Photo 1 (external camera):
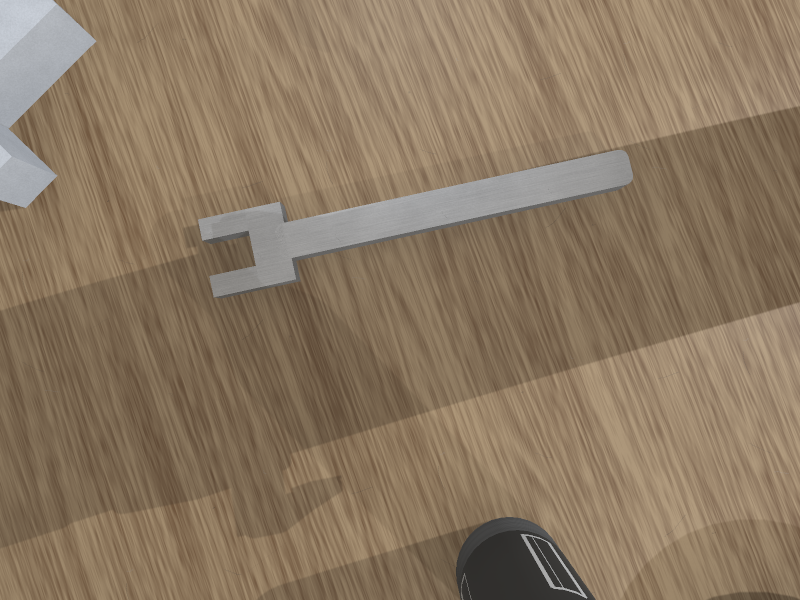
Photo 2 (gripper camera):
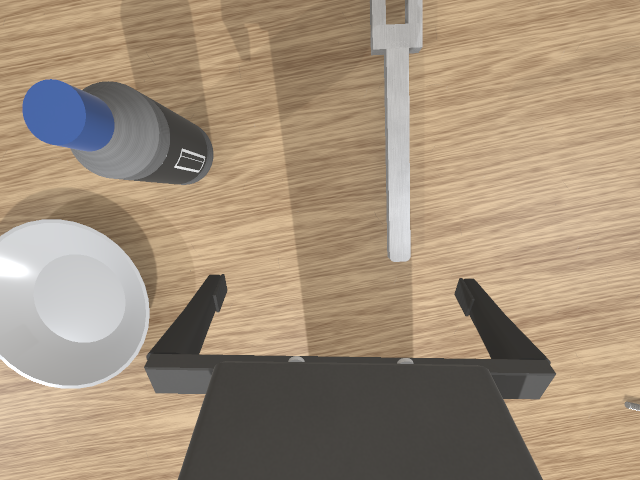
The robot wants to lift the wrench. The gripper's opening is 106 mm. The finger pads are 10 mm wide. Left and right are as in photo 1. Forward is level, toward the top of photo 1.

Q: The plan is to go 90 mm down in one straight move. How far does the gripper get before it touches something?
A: All the way
